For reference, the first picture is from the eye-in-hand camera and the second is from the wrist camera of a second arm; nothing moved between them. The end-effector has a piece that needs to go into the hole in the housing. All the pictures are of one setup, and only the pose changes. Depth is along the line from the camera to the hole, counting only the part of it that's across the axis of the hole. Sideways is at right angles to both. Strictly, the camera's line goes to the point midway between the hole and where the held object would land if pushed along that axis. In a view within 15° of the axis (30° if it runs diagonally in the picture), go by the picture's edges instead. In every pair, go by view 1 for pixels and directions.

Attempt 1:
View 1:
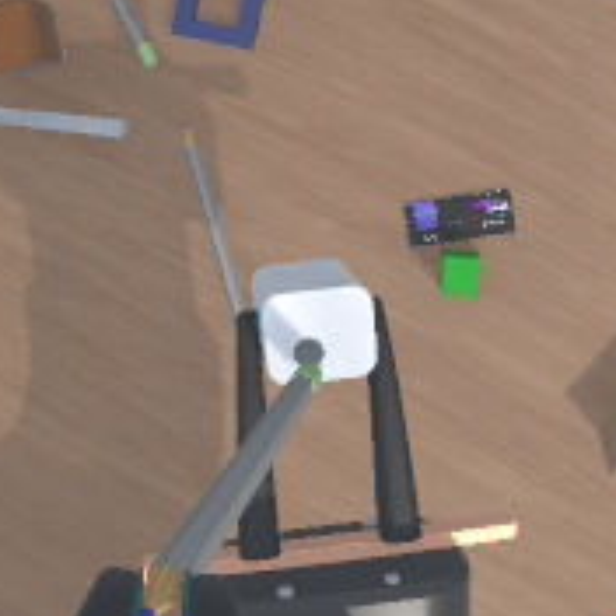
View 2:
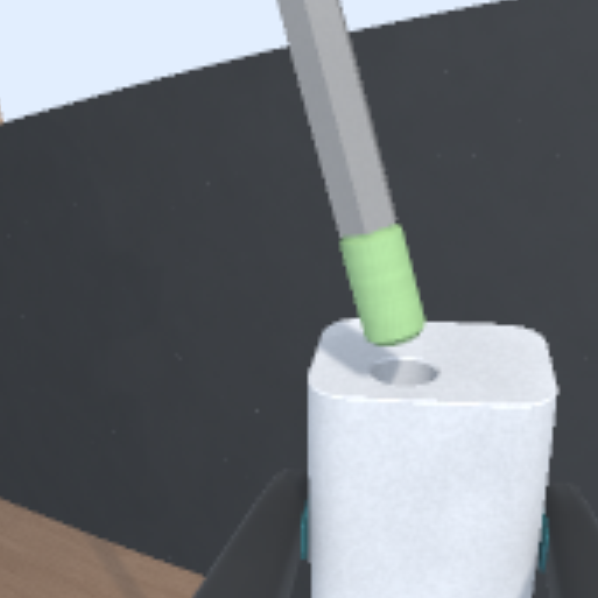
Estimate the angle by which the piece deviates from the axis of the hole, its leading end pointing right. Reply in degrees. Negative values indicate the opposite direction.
14

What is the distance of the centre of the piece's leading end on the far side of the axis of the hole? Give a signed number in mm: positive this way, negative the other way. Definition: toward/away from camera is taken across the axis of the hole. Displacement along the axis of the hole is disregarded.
3.7

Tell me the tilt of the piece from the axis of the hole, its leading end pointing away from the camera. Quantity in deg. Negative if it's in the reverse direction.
8
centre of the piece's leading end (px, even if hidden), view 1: [309, 374]
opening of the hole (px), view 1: [308, 353]
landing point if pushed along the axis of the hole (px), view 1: [307, 367]

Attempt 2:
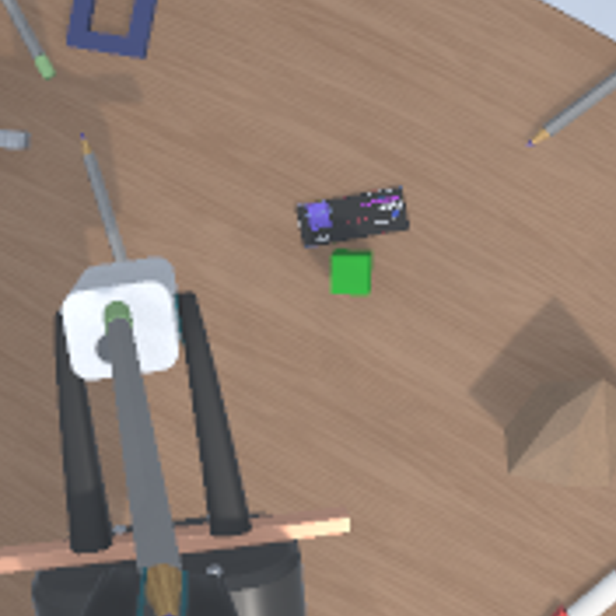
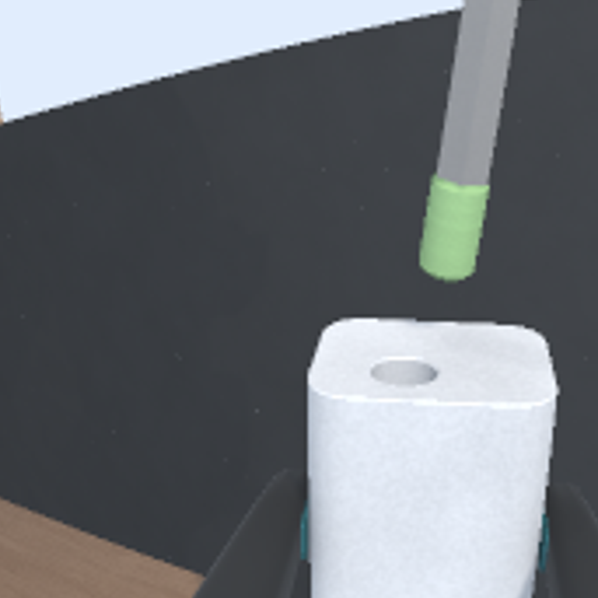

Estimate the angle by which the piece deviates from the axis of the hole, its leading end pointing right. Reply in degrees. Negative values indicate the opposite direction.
-8

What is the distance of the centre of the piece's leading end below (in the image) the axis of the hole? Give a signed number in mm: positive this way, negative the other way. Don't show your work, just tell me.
-12.7

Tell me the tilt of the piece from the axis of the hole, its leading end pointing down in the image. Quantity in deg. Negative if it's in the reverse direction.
-6
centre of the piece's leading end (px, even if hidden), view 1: [116, 313]
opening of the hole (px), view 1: [110, 348]
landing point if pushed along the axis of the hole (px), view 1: [119, 306]

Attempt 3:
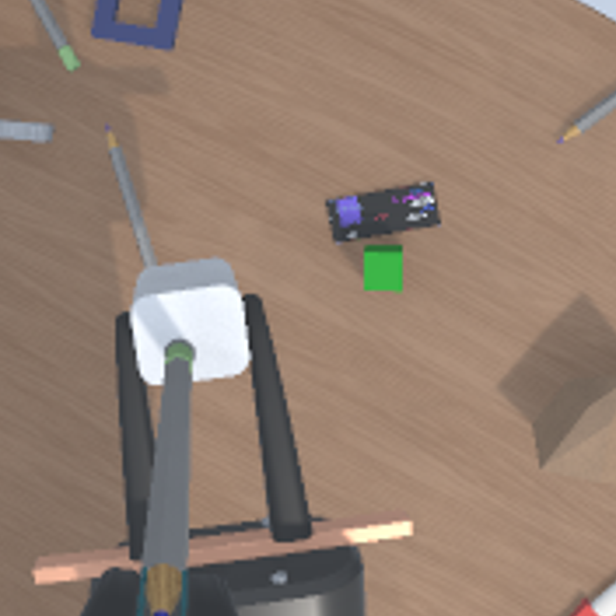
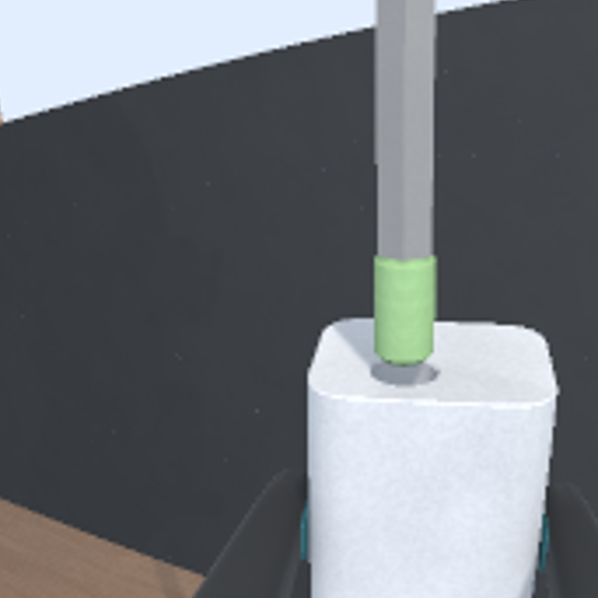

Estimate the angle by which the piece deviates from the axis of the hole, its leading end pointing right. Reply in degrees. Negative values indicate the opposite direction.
1

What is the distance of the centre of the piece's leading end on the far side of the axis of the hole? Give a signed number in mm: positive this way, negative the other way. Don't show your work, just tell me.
0.0

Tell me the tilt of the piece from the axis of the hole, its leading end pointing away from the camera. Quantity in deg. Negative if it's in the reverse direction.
0
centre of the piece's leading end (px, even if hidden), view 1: [179, 355]
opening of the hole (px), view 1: [179, 354]
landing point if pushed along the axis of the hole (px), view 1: [179, 354]

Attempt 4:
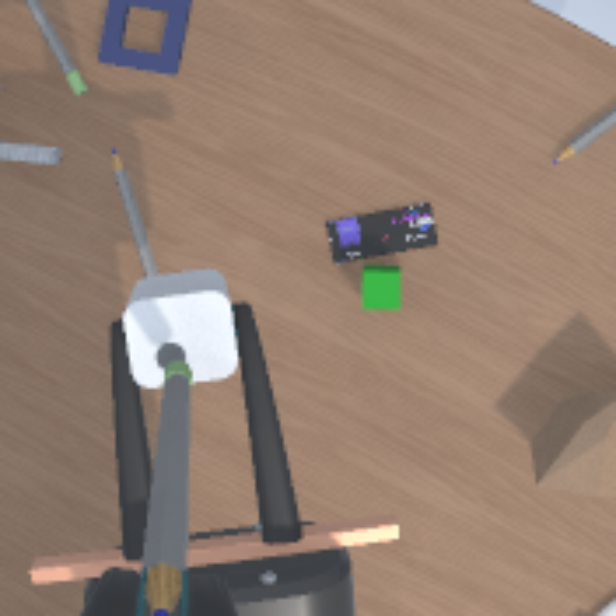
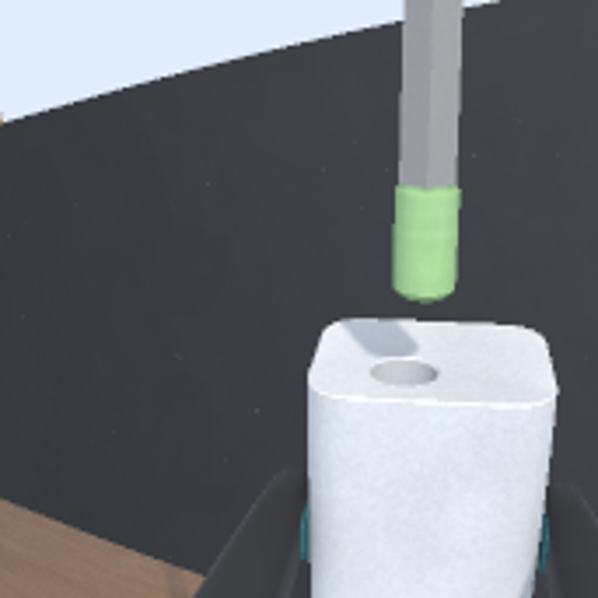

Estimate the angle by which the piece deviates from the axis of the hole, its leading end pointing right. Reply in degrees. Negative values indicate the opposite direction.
0

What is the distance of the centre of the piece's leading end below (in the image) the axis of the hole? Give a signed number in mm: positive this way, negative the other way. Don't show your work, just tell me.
1.7

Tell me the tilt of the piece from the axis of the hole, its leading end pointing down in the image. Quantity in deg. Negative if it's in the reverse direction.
0
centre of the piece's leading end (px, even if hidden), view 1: [178, 372]
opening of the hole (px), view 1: [170, 357]
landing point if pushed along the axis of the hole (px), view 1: [178, 362]

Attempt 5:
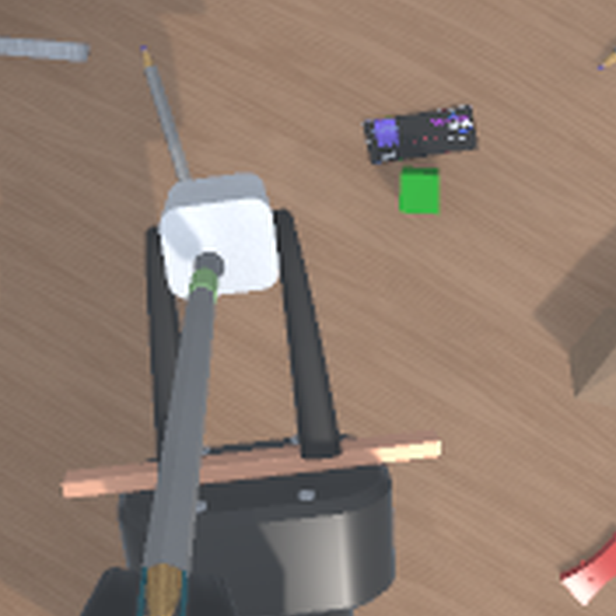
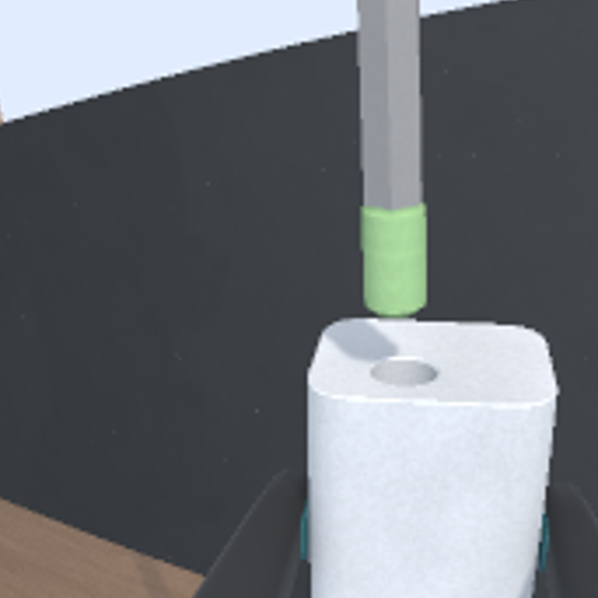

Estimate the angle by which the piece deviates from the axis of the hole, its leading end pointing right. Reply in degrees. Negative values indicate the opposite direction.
1

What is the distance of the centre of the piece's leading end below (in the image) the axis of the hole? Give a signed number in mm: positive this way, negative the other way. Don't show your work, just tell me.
1.4

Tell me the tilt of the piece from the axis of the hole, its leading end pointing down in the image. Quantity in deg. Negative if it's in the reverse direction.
-5
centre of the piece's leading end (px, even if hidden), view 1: [204, 280]
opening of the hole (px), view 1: [208, 266]
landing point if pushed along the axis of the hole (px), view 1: [205, 271]

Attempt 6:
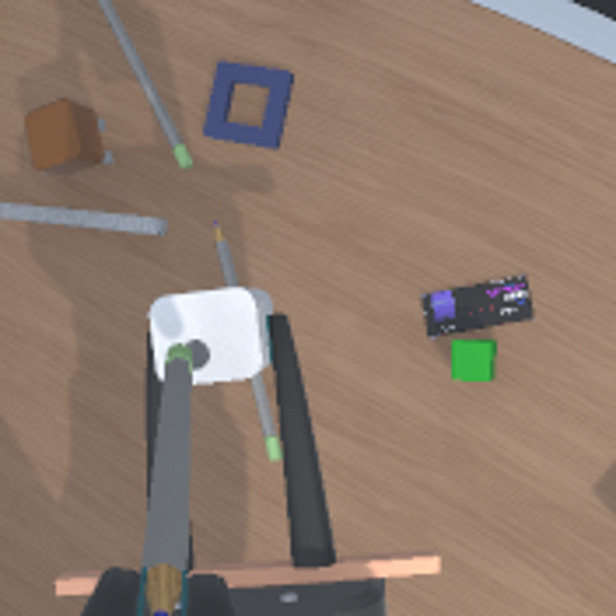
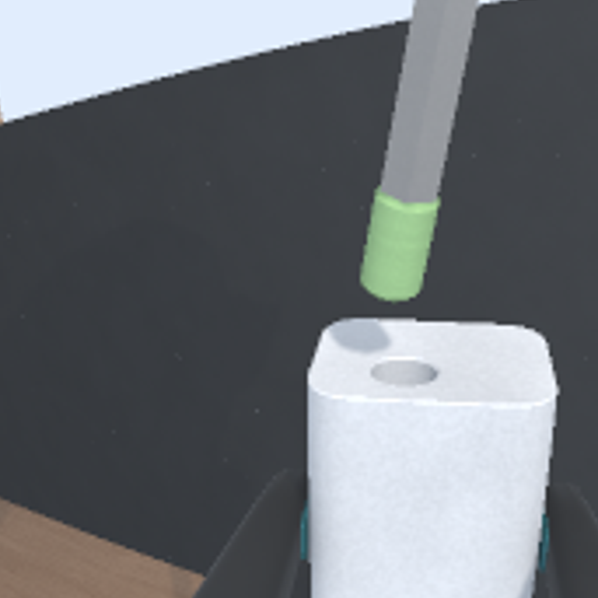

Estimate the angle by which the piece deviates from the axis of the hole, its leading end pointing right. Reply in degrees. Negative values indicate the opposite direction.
-10

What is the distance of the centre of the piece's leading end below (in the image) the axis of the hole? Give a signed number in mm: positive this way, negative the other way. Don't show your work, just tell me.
-0.3

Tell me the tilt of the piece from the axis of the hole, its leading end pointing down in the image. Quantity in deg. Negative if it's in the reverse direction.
-11
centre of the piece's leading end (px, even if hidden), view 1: [179, 355]
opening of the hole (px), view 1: [194, 354]
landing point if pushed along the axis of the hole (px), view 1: [186, 353]
